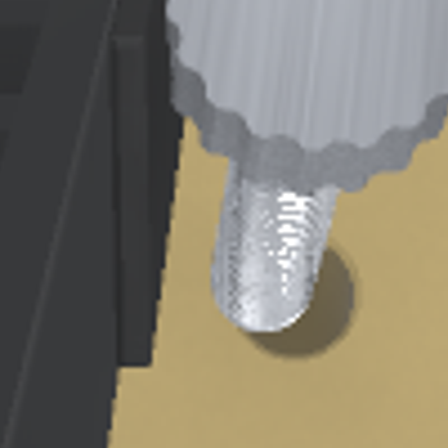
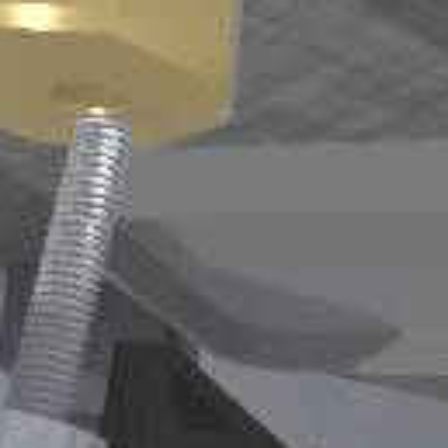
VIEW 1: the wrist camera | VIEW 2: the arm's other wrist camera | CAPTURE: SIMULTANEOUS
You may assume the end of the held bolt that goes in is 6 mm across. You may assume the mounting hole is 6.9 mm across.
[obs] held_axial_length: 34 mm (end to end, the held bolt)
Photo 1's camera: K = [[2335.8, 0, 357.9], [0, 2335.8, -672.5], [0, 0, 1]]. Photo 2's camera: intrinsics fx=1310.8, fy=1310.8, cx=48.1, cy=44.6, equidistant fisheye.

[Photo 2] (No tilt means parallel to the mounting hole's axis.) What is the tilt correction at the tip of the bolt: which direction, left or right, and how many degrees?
Left, 5.2°
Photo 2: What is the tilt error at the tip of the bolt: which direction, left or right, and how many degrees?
Right, 5.2°
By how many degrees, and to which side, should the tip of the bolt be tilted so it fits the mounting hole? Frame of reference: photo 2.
5.2° to the left
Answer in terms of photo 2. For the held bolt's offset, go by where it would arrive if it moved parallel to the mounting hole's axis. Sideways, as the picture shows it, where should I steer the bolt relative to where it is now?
Further left
